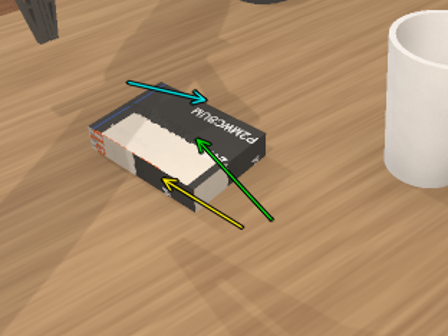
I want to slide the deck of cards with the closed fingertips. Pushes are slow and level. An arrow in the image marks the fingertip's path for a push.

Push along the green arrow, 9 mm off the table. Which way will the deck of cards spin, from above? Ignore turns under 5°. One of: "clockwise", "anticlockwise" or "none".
anticlockwise
